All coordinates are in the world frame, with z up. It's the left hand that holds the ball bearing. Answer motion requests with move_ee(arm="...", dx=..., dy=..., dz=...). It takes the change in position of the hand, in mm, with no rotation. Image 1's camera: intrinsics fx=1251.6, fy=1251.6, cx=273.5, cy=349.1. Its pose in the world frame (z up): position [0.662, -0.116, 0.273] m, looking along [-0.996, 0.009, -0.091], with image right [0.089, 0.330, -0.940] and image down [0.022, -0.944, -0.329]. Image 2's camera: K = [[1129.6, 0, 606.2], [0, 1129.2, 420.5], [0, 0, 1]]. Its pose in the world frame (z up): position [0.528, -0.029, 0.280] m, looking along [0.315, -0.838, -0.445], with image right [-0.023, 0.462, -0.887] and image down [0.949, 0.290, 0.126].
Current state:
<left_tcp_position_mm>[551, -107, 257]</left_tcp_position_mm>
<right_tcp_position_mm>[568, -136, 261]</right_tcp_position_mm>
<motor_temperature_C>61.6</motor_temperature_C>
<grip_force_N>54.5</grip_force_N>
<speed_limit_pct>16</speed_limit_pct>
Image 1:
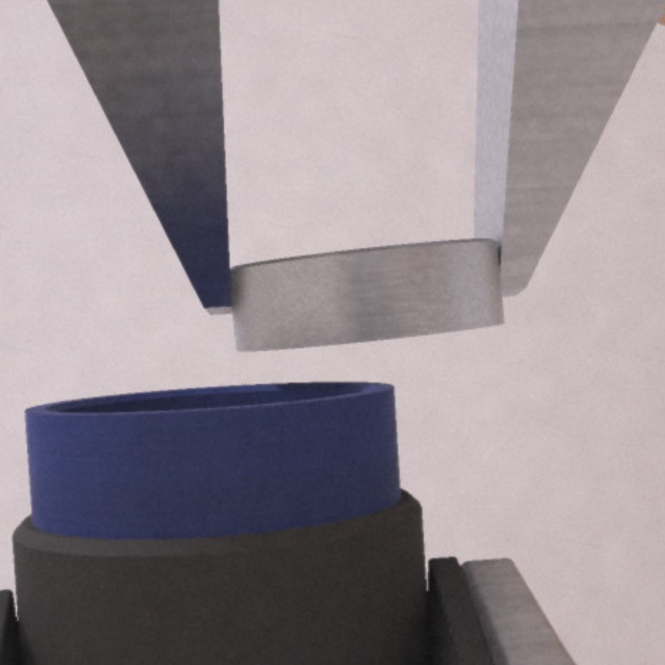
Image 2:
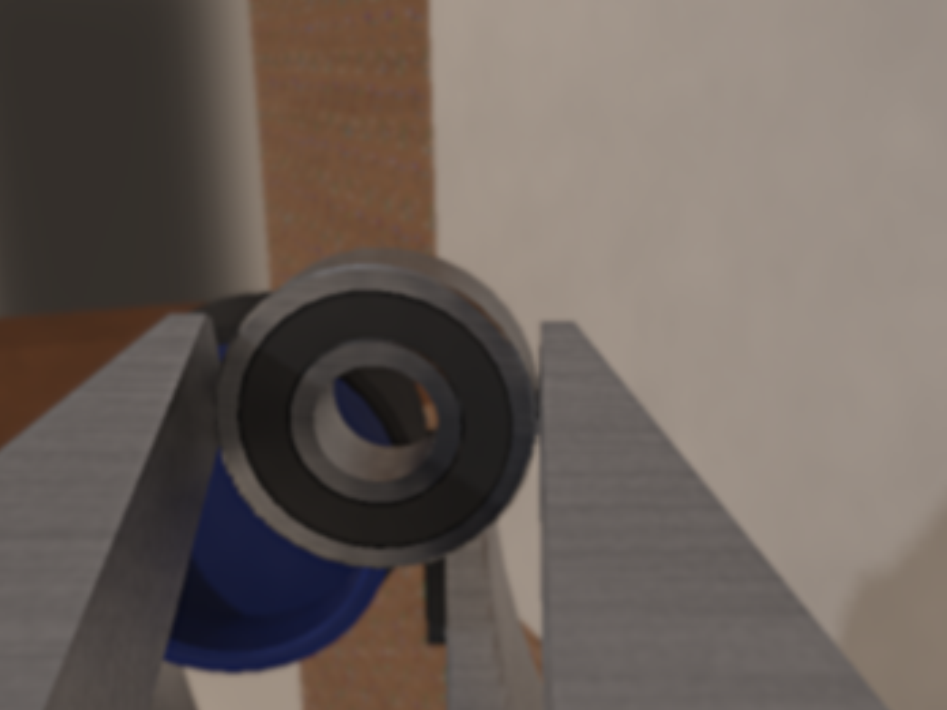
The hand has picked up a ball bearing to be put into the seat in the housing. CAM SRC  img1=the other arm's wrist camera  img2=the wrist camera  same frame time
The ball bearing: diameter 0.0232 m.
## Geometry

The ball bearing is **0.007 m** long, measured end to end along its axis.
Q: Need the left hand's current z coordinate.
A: 257 mm
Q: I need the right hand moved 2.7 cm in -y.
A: move_ee(arm="right", dx=0, dy=-27, dz=0)
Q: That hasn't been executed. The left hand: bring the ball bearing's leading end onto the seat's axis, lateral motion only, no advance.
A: move_ee(arm="left", dx=13, dy=-6, dz=13)
